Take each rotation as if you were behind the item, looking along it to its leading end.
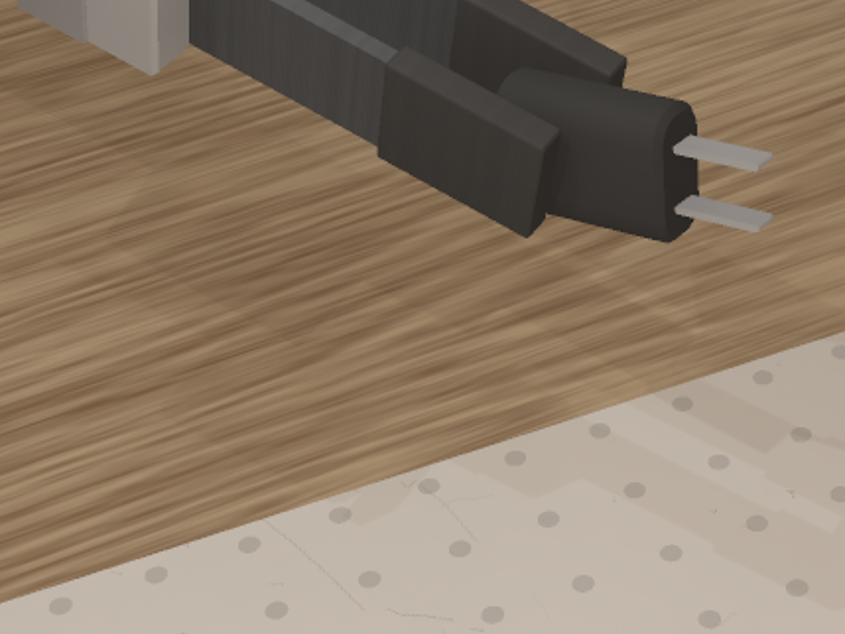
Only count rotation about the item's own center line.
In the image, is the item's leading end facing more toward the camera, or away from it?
toward
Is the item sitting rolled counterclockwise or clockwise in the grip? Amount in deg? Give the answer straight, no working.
counterclockwise, 12.8°
